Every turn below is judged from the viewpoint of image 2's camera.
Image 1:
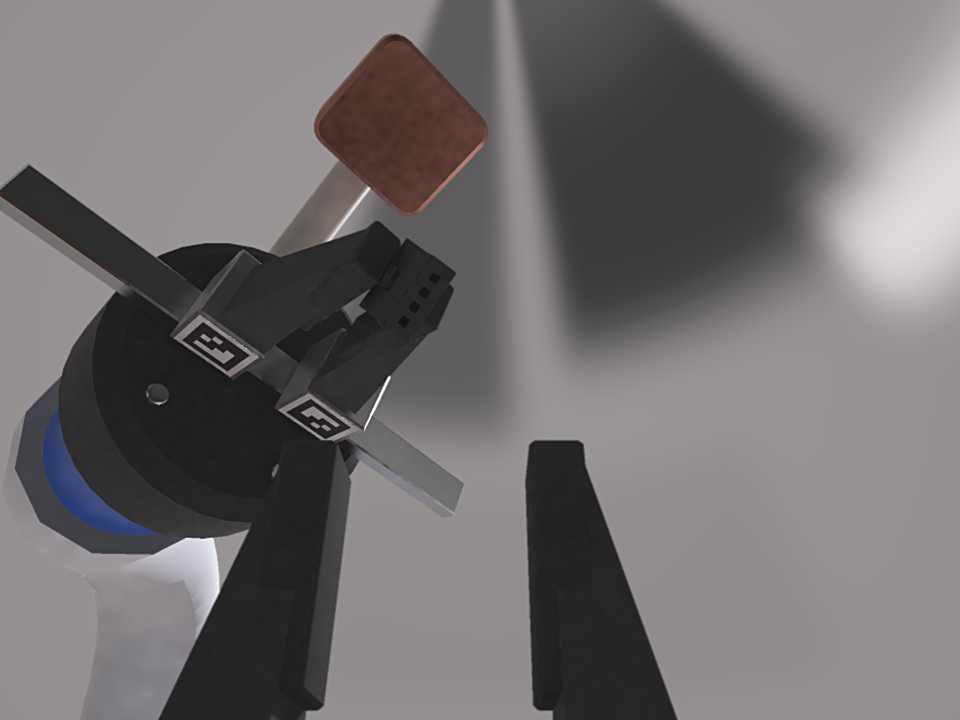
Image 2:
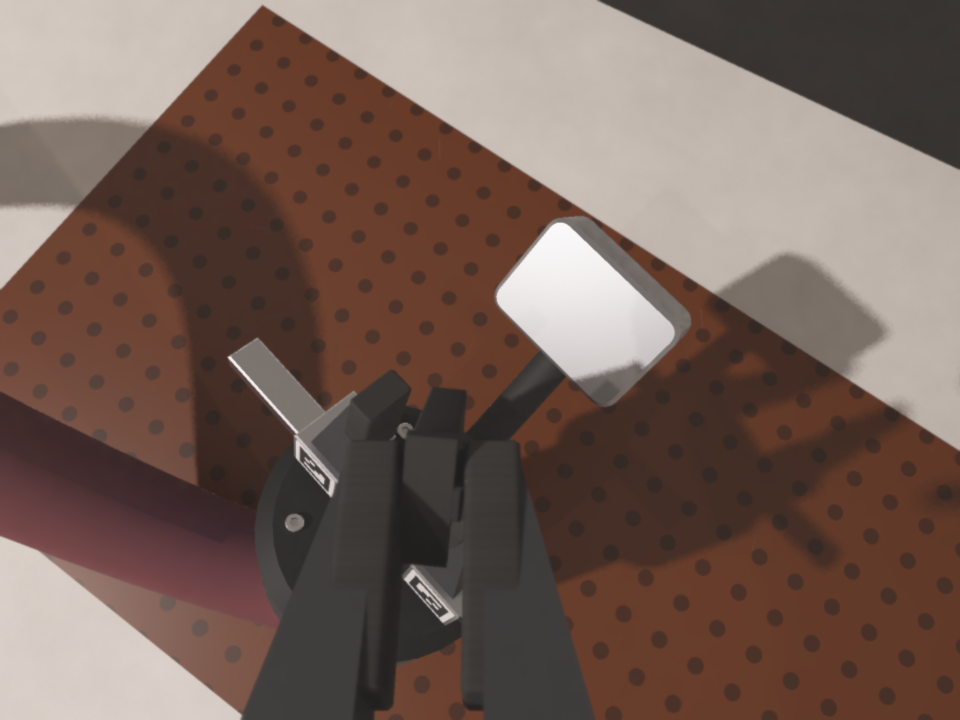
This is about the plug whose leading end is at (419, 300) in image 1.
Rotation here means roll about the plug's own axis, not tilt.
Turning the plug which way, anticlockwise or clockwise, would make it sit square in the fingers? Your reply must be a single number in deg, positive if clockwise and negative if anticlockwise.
-5
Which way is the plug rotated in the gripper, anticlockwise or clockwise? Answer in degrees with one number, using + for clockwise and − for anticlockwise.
5
